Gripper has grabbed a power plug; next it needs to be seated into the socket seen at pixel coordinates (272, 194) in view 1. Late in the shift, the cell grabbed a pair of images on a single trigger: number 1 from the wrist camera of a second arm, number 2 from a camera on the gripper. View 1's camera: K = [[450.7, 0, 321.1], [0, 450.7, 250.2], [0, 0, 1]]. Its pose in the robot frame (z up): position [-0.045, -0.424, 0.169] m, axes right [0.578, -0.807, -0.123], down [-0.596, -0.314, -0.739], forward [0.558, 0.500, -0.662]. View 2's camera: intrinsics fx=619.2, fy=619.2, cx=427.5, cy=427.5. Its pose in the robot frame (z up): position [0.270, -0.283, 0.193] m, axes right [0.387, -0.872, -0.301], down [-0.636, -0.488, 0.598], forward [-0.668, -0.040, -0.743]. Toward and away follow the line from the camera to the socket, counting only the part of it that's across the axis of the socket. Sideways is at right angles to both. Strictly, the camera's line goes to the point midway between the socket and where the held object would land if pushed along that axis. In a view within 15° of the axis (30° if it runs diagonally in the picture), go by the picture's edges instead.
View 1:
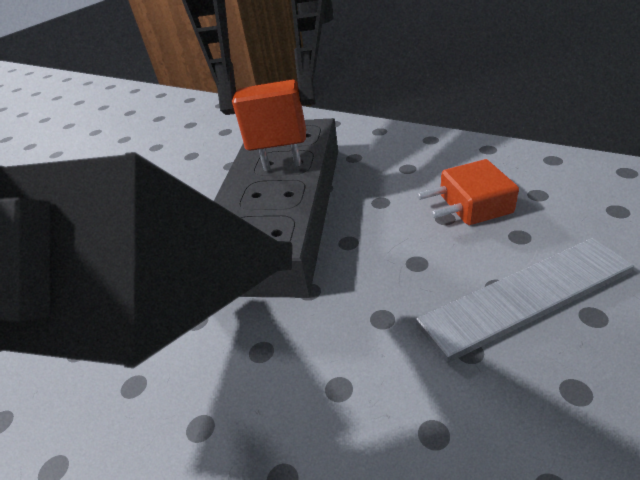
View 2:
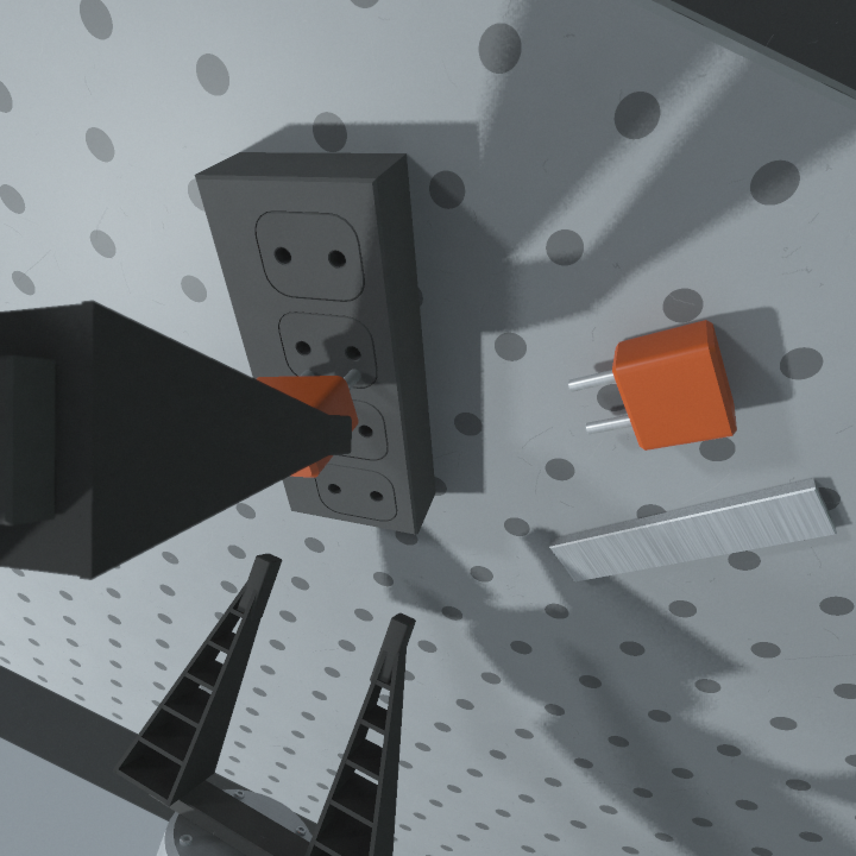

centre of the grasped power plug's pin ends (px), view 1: (282, 167)
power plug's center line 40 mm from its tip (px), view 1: (268, 103)
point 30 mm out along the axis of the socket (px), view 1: (261, 147)
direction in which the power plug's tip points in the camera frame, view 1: [0.15, 0.77, 0.61]
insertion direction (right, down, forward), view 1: [0.12, 0.74, 0.66]
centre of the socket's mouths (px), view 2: (342, 428)
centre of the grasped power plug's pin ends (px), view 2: (332, 374)
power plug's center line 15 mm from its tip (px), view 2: (312, 395)
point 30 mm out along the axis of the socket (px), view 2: (307, 480)
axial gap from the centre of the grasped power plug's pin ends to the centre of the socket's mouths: 1.6 mm
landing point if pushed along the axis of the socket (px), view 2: (334, 371)
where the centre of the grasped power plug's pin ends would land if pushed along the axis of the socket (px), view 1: (283, 169)

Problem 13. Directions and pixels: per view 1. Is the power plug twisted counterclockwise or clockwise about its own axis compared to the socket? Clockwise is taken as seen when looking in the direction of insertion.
counterclockwise

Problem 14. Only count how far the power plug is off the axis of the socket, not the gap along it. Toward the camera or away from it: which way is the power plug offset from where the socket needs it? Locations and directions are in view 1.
Away

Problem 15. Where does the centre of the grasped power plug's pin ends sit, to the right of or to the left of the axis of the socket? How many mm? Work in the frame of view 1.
right, 9.0 mm

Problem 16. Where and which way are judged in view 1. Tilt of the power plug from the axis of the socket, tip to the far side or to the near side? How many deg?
near side, 4°

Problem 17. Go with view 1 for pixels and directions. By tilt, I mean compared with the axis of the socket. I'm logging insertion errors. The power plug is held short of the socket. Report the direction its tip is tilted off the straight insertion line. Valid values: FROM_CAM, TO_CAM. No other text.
TO_CAM

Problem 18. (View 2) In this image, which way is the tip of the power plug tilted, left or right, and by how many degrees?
Right, 4 degrees

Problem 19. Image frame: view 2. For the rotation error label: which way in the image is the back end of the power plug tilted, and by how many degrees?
Left, 4°

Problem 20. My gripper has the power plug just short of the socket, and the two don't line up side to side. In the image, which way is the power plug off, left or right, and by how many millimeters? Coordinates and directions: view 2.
Left, 14.6 mm

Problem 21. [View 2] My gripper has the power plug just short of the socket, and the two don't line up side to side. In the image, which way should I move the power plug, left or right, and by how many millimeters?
Right, 14.6 mm
